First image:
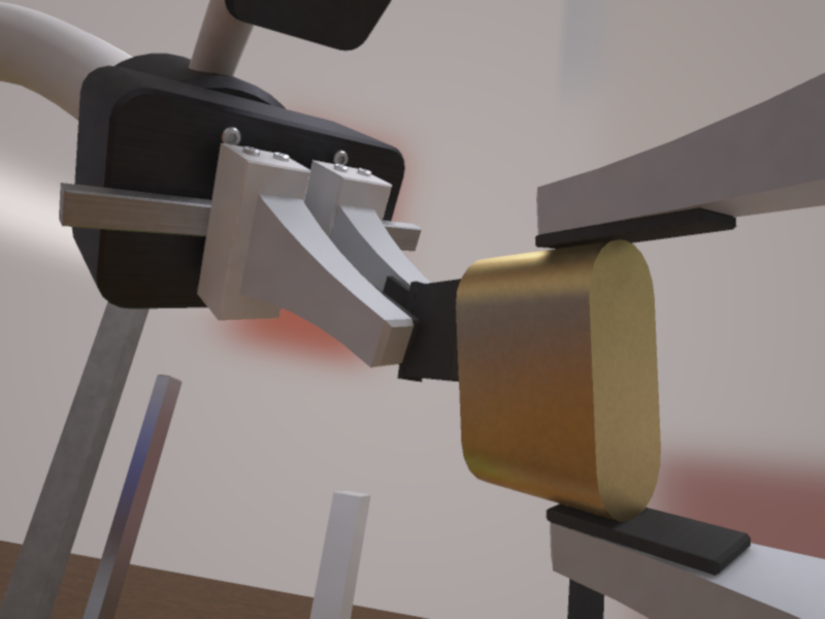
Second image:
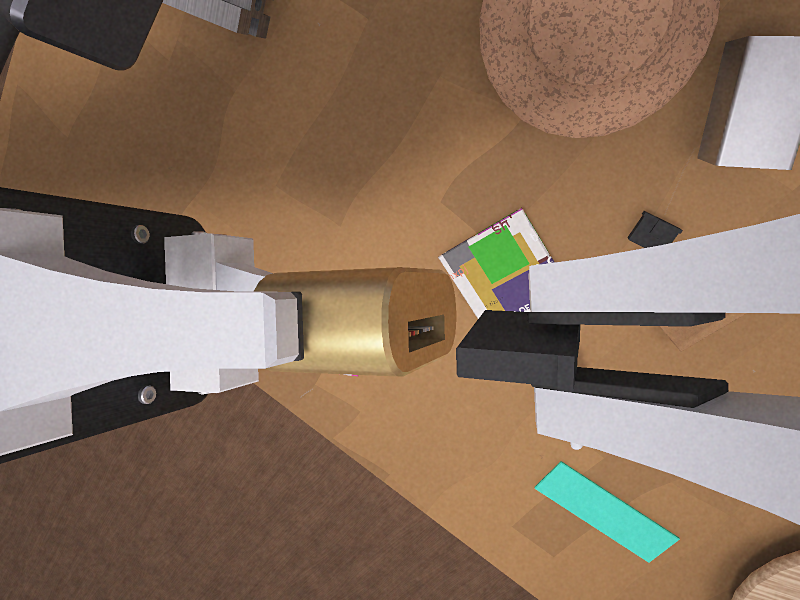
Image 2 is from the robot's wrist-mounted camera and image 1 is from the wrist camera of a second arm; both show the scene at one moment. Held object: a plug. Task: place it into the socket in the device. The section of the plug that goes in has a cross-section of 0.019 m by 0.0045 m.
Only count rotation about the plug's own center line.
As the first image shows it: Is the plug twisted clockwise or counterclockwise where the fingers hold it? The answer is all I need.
Clockwise
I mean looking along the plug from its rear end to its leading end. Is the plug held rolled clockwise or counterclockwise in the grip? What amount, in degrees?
Counterclockwise, 13°
